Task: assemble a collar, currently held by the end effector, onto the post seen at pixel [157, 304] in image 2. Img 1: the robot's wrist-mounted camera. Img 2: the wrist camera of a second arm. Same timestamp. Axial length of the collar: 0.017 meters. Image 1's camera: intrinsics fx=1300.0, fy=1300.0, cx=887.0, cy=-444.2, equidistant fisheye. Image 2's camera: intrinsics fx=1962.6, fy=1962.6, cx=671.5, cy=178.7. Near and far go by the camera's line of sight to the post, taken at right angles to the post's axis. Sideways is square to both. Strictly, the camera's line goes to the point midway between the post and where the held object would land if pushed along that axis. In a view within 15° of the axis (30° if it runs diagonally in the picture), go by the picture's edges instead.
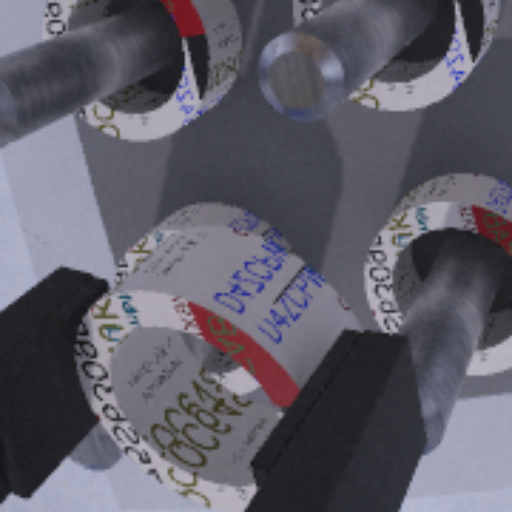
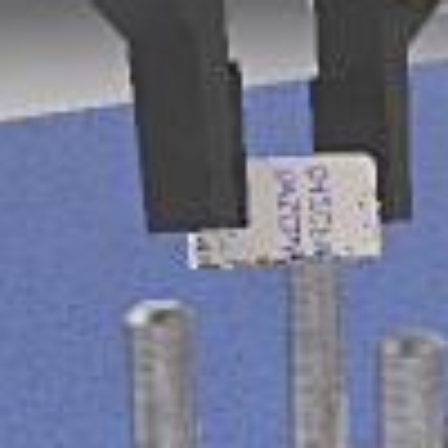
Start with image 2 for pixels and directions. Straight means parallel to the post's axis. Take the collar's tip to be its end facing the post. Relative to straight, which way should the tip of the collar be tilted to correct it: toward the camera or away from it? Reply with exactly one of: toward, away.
away
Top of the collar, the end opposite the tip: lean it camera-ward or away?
Camera-ward
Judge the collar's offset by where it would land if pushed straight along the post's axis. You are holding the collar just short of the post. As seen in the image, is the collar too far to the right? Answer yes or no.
Yes
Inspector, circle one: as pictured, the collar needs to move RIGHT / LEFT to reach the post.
Left
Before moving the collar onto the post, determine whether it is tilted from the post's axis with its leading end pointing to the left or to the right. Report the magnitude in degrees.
1° right
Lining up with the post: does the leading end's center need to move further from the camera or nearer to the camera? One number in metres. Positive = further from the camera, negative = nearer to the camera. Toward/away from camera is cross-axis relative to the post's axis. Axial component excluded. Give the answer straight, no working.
-0.0004
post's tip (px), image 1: [398, 427]
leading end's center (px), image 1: [254, 336]
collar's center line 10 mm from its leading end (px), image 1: [219, 379]
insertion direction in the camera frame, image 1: [-0.15, 0.18, 0.97]
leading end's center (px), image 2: [286, 261]
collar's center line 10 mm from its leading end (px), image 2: [282, 201]
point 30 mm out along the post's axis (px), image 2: [148, 125]
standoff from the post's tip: 0.0061 m
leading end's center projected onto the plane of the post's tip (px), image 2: [287, 297]
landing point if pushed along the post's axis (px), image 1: [268, 318]
